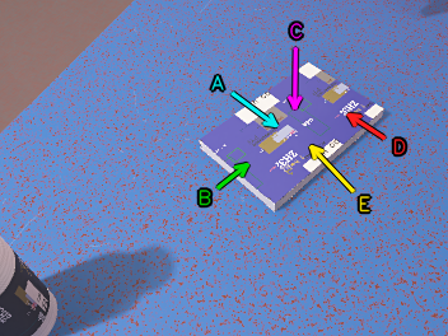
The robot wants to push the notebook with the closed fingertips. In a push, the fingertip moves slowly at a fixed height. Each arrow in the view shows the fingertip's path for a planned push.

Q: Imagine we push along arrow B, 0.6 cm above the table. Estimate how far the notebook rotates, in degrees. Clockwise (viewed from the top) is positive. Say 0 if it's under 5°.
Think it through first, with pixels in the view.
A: The push goes from [218, 187] to [246, 165].
In the view, it goes mostly right.
The center of mass is at [293, 128].
The push's line passes through the center of mass.
Pushing right, through the center of mass, slides it with almost no turn.
Answer: 0
